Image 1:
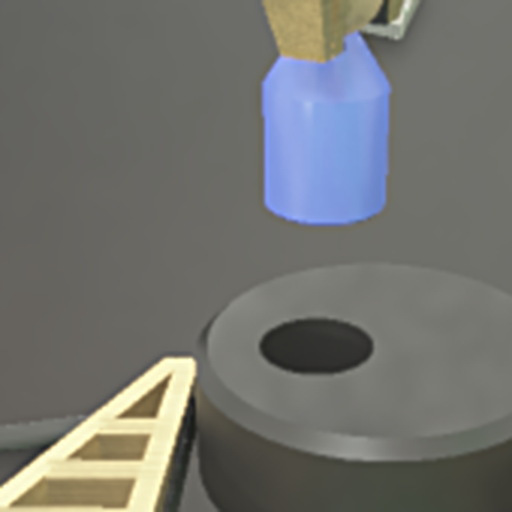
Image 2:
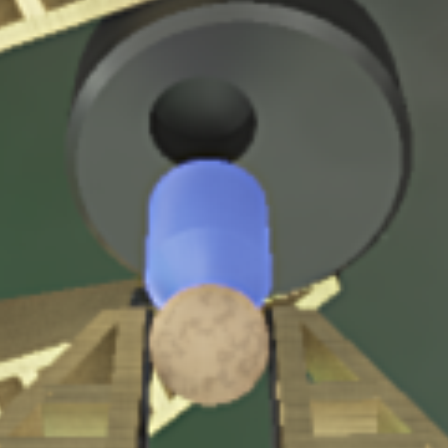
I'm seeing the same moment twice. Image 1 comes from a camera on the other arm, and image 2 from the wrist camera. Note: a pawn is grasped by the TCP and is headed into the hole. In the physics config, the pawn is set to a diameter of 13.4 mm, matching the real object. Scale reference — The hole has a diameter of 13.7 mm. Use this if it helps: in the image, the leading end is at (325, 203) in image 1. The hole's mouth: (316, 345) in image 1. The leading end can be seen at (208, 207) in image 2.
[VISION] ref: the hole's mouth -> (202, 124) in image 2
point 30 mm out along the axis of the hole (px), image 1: (318, 101)
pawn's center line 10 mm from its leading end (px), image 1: (326, 118)
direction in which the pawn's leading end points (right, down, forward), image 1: [-0.03, 0.90, 0.44]
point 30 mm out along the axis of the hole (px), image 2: (203, 263)
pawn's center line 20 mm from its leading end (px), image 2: (209, 314)
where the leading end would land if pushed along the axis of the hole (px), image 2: (207, 129)
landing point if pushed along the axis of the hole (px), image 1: (323, 344)

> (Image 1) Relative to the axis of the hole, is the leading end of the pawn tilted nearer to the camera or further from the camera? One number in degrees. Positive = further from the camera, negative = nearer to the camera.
0.0

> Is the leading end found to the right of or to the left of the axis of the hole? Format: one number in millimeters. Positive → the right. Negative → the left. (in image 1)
0.8

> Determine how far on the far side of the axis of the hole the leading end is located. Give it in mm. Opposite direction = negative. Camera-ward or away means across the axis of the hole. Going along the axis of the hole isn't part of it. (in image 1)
0.3
